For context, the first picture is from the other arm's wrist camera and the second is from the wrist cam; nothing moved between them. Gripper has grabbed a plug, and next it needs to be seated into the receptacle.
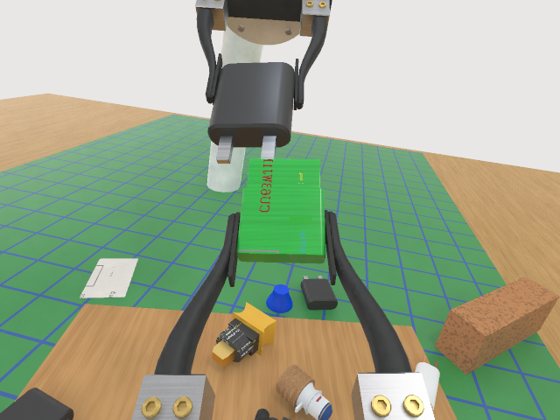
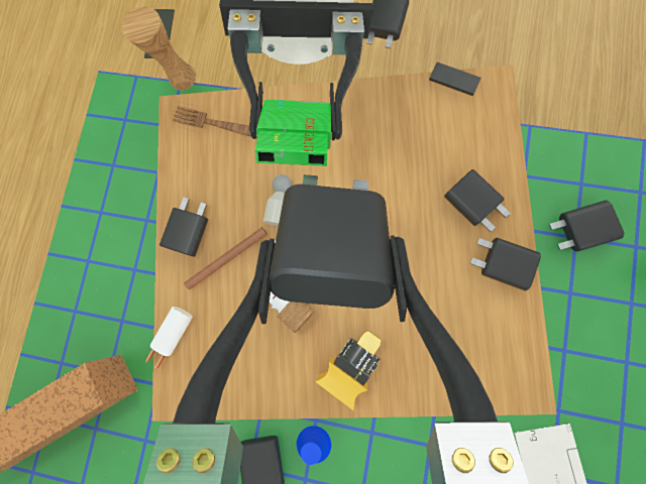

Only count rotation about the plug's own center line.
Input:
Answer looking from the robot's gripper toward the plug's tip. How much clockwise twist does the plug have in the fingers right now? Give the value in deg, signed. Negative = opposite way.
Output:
8
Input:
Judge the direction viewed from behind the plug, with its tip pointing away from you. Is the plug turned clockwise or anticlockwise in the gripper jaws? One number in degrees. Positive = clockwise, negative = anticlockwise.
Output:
8
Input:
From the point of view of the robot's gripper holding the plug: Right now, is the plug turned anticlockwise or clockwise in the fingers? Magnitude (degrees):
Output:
Clockwise, 8°
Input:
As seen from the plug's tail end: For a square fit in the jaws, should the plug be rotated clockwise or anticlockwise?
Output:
Anticlockwise
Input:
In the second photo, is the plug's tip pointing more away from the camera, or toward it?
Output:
Away
